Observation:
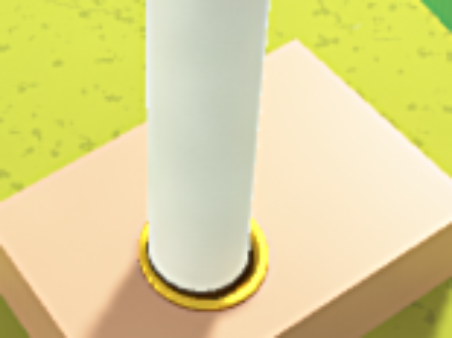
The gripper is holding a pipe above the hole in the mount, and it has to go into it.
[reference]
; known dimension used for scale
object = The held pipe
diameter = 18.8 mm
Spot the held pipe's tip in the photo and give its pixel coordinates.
(198, 246)

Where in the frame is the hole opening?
(203, 249)

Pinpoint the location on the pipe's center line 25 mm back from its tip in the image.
(200, 167)

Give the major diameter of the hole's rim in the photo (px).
102 px

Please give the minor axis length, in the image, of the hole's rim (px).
86 px

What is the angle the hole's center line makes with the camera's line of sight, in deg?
33°

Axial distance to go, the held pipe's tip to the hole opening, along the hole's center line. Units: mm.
0.1 mm

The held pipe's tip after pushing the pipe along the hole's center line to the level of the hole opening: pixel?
(198, 246)

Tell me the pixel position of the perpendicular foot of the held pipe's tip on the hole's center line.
(203, 248)

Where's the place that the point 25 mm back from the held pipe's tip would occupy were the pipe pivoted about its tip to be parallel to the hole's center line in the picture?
(200, 167)

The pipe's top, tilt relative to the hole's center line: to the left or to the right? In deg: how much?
0°

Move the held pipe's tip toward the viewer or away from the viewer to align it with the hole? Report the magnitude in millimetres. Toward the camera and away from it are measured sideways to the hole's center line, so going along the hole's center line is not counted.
Toward, 0.4 mm

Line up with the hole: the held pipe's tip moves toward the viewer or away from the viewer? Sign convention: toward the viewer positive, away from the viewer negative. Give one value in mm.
0.4

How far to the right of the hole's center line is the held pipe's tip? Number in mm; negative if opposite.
-1.0

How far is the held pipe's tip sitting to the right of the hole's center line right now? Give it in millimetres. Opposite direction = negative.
-1.0
